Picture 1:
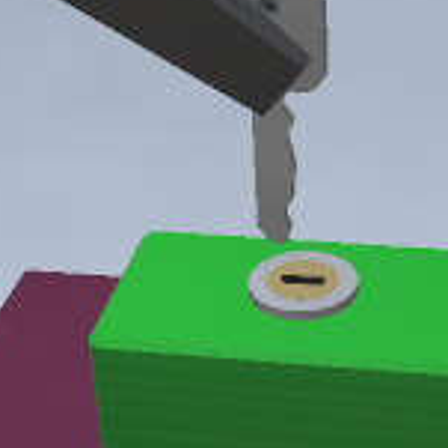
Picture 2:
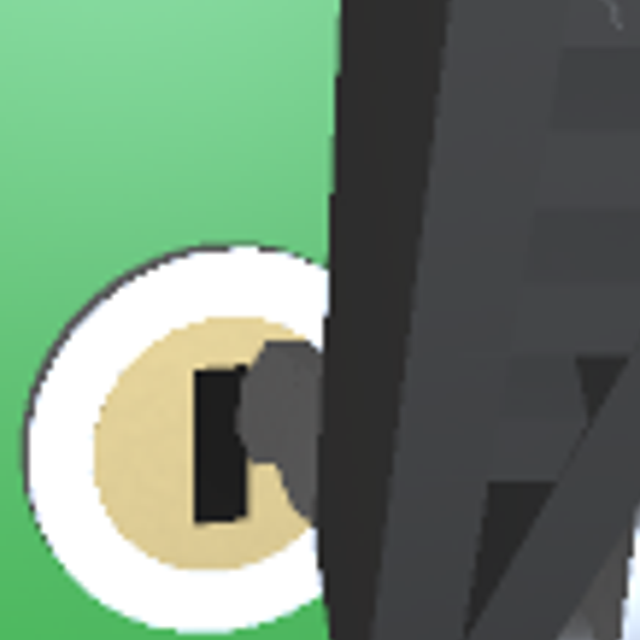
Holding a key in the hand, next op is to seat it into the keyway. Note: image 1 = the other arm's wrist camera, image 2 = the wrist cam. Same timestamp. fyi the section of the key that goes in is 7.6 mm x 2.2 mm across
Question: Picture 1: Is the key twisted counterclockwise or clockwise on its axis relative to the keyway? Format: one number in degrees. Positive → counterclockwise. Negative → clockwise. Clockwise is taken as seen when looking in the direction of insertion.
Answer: -6
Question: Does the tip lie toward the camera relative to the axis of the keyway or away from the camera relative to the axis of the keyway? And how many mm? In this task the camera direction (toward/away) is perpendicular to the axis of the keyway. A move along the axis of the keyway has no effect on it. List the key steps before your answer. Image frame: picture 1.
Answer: Picture 1: tip at (280, 240), keyway at (302, 280)
Picture 2: tip at (261, 405), keyway at (221, 445)
Let g be the gap along the axis, d the offset away from picture 1's camera, and s the offset to the right in picture 1
s ≈ -3.9 mm
In picture 1 it looks 7.2 mm out along the axis: 0.84 g + 0.54 d = 7.2
In picture 2 it looks -2.7 mm across the axis (down is positive): -0.86 d + 0.51 s = -2.7
Solving: g = 8.0 mm, d = 0.8 mm
So: away, 0.8 mm
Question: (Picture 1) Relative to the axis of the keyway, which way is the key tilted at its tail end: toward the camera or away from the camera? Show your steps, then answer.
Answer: If it were straight, the key would be seen about 59° from end-on
It's seen about 62° from end-on
Its tail end leans 62 - 59 = 3° away from the camera, so its tip points toward the camera
So: away
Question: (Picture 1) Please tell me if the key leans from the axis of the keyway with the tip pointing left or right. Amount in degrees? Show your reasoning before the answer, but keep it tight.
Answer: Tip at (280, 240)
30 mm back along its center line: (273, 86)
If it were straight, that would be at (272, 89)
The difference has a component of 1.3 px right
At about 5.83 px/mm, that's 1.3 / 5.83 = 0.2 mm
Its tail end leans asin(0.2 / 30) = 0° that way
So: 0°
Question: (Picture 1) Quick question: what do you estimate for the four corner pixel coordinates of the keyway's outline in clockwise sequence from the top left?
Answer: (282, 274), (326, 277), (323, 285), (279, 282)
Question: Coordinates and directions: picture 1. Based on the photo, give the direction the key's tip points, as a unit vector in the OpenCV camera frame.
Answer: [0.03, 0.90, 0.43]
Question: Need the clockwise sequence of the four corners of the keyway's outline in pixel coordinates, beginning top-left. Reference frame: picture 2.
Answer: (193, 369), (248, 364), (248, 519), (194, 525)
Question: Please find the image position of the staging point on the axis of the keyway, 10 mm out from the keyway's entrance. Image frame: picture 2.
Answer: (270, 493)
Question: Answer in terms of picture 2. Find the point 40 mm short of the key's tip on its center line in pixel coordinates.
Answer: (567, 628)
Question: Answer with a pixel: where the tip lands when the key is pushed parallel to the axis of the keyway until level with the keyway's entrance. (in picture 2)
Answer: (221, 370)
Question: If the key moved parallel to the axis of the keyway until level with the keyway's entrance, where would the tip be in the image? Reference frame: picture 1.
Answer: (281, 278)
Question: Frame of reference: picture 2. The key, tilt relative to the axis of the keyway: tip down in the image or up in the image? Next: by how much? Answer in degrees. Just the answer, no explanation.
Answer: 0°
